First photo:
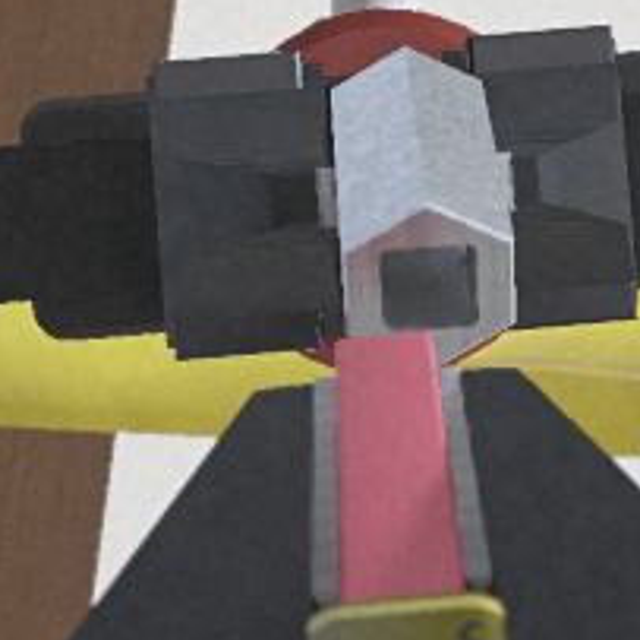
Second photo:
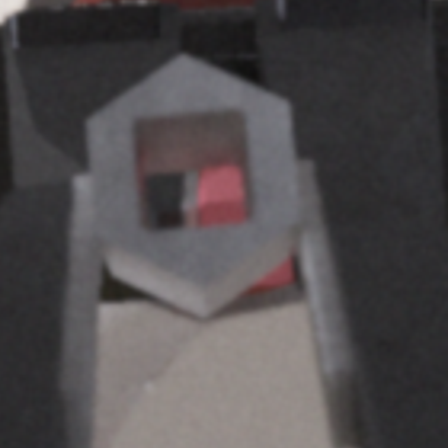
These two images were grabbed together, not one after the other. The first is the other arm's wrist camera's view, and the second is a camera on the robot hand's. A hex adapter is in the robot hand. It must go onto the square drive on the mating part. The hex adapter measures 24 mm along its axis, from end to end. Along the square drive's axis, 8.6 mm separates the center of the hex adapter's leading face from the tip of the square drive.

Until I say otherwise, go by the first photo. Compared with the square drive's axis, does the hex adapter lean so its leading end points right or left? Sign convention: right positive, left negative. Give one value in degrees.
0.0
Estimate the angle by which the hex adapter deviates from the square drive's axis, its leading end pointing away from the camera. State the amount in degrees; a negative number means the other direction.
12.7
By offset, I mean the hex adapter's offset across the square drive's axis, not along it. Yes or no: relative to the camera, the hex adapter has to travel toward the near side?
No
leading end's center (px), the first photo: (429, 288)
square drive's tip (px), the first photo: (386, 380)
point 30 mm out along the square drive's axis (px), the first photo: (375, 237)
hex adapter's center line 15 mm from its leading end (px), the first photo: (415, 182)
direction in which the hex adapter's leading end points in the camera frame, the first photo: [0.10, 0.44, -0.89]
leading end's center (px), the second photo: (196, 218)
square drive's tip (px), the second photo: (246, 242)
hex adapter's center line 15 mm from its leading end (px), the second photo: (194, 190)
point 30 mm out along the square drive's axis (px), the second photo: (257, 303)
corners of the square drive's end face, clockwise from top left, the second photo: (200, 202), (286, 196), (292, 283), (205, 289)
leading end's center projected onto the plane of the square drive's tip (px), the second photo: (196, 205)
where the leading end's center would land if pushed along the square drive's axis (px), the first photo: (436, 333)
